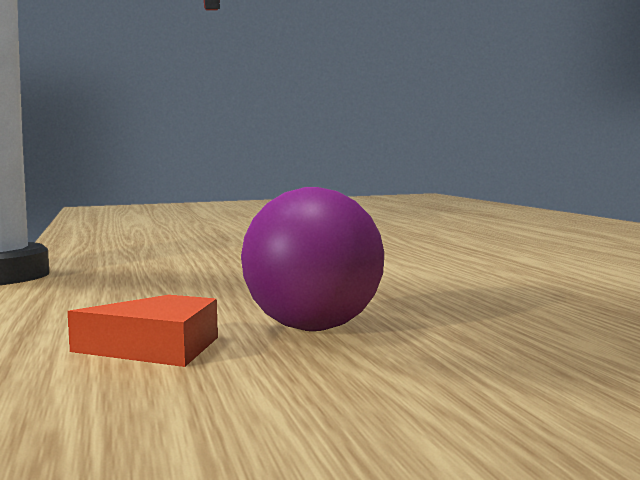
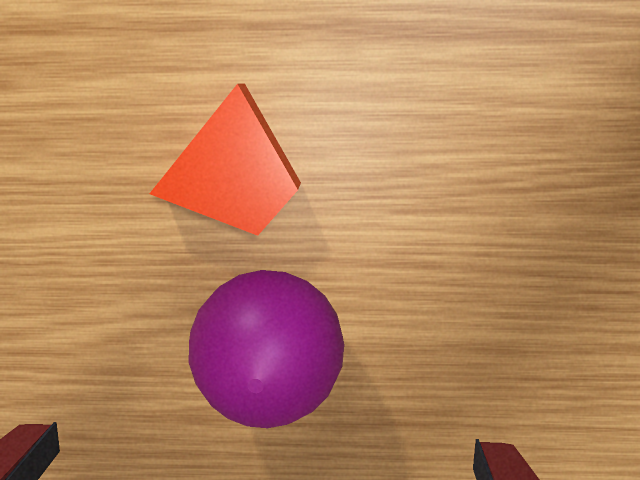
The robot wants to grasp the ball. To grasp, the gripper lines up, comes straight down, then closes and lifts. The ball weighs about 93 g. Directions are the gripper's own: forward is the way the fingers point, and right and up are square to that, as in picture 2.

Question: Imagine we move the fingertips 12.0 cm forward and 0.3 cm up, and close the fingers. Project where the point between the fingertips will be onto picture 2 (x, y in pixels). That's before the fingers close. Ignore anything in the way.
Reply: (304, 263)

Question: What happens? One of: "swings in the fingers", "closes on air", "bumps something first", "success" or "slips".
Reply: closes on air

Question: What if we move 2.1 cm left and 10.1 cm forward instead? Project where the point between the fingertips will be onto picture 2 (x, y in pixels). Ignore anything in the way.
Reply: (246, 283)

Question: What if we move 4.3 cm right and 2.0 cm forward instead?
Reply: (449, 403)

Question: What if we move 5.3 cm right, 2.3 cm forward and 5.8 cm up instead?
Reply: (509, 167)

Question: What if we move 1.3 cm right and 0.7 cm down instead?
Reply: (324, 474)

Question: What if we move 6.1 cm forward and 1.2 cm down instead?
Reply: (289, 363)
